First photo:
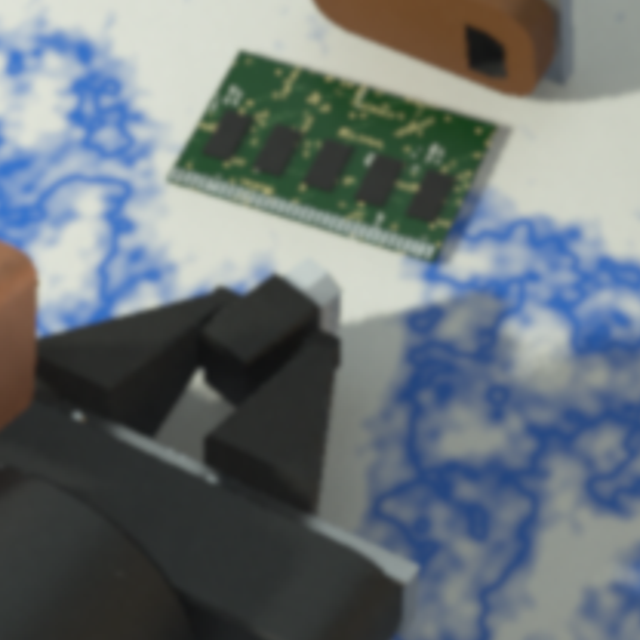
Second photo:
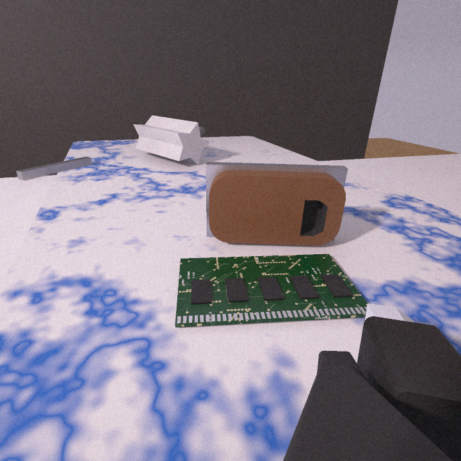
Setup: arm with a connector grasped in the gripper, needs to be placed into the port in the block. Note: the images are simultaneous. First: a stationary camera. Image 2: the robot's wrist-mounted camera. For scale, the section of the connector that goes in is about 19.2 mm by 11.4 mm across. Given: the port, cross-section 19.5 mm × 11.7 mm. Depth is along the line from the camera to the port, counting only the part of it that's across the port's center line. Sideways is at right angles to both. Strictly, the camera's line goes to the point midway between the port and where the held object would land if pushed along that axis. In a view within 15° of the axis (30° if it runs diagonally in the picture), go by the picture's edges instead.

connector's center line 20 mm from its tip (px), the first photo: (263, 342)
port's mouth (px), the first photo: (486, 54)
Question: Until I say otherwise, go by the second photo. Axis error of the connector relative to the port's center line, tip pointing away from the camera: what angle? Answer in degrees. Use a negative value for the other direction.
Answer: 18.2
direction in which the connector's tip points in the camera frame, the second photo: [0.23, -0.21, 0.95]
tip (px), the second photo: (384, 339)
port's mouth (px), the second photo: (314, 218)
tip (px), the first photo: (324, 296)
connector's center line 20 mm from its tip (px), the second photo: (409, 393)
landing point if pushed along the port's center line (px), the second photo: (313, 218)
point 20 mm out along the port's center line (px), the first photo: (448, 111)
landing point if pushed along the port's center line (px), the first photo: (485, 54)
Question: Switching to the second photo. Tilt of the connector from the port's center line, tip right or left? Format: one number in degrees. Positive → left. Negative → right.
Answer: -3.4
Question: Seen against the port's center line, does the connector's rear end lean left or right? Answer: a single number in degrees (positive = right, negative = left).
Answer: -3.4
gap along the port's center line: 8.0 cm
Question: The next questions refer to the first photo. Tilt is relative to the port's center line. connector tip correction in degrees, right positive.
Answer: -17.1
